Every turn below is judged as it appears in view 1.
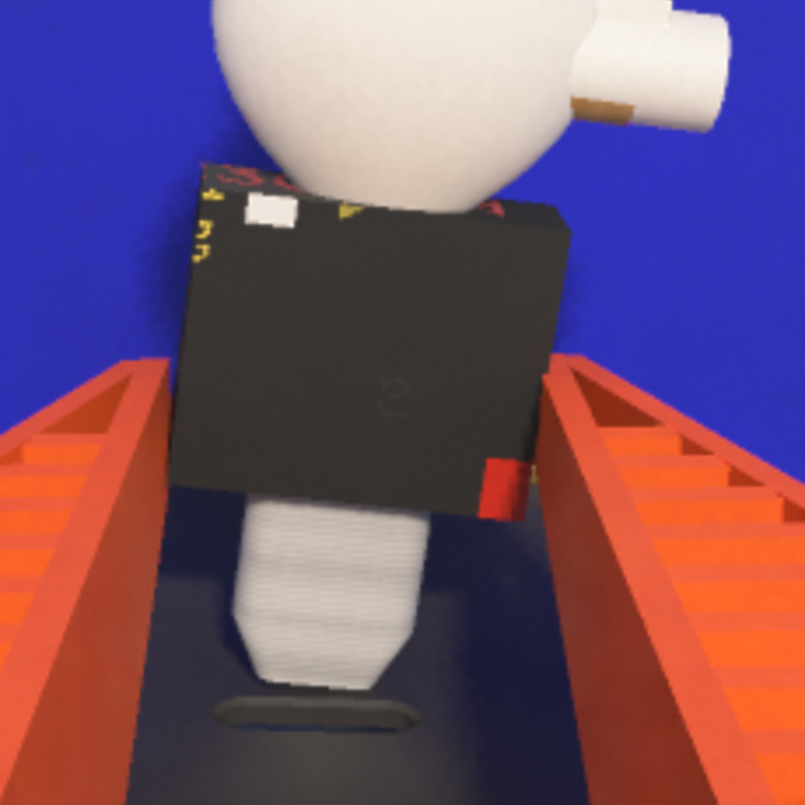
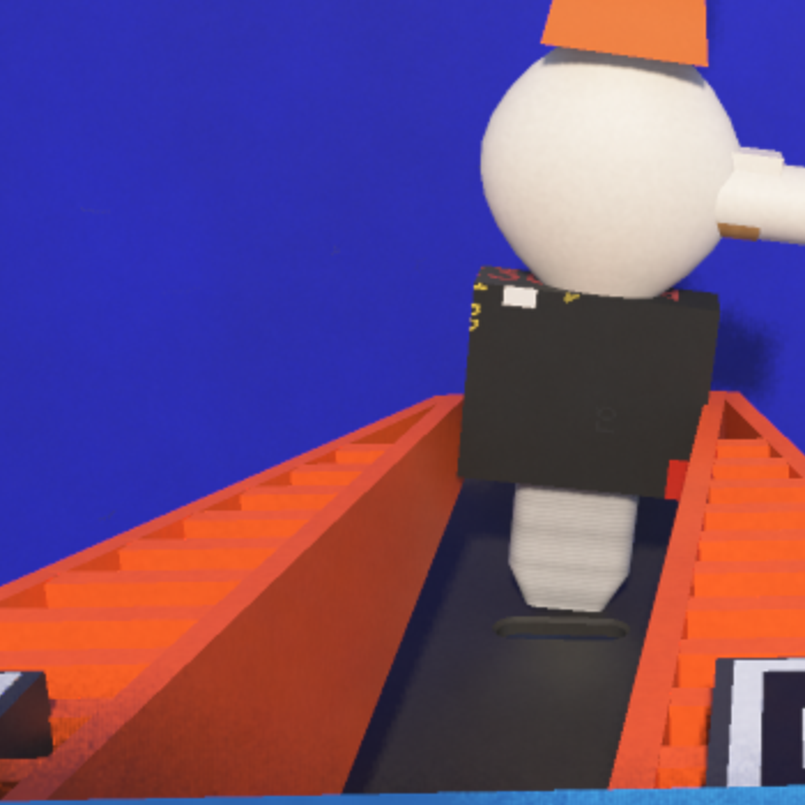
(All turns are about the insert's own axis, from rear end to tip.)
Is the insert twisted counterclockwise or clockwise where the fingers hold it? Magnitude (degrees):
Counterclockwise, 3.9 degrees
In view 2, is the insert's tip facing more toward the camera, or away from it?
Away
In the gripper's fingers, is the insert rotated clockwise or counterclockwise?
Counterclockwise
